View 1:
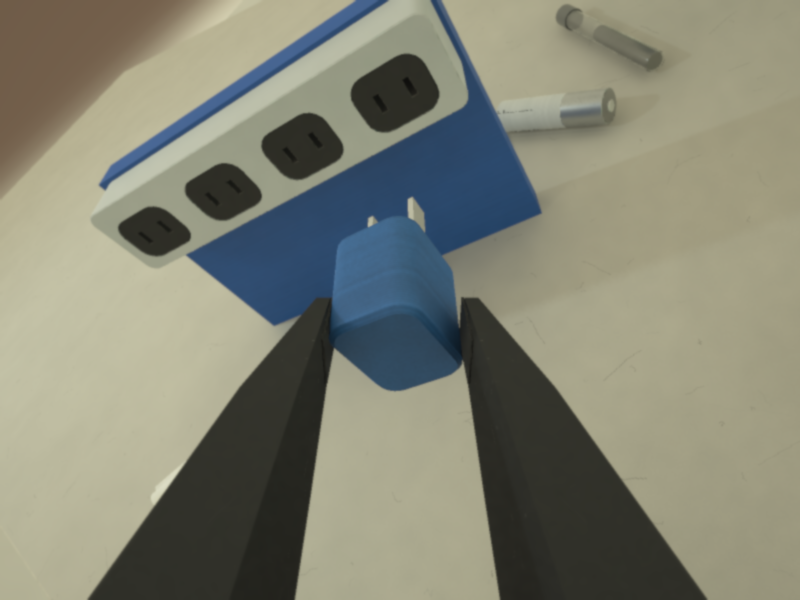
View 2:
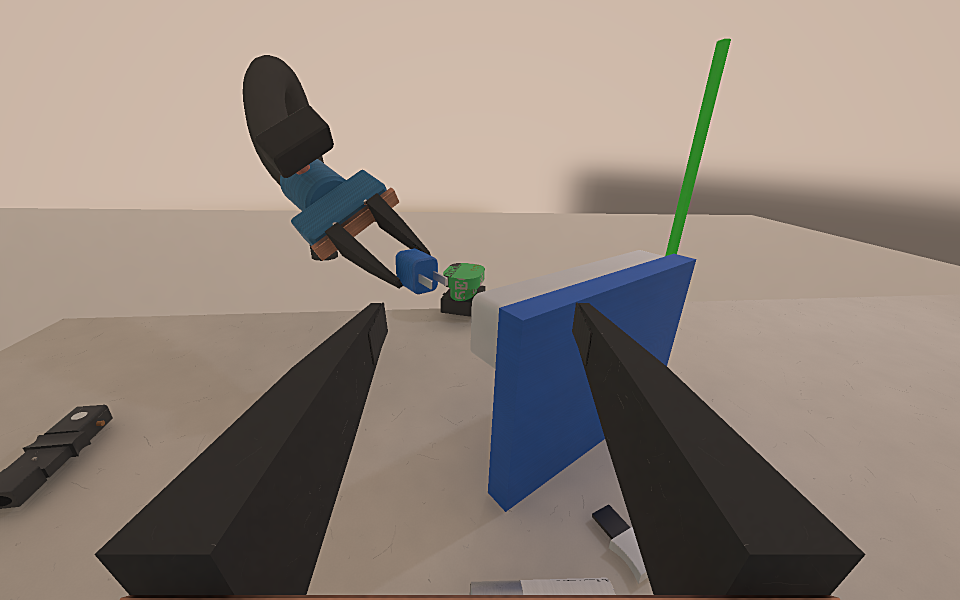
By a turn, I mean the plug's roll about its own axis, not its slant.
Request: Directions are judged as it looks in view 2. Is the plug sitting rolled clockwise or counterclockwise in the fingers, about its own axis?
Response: Clockwise
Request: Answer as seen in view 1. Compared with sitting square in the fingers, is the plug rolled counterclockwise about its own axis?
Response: Yes
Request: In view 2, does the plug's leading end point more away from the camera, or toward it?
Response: Toward
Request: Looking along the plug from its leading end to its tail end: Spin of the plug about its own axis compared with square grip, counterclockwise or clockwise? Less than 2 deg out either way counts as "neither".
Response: Clockwise
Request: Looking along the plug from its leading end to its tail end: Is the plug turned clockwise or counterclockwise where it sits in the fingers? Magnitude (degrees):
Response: Clockwise, 31 deg
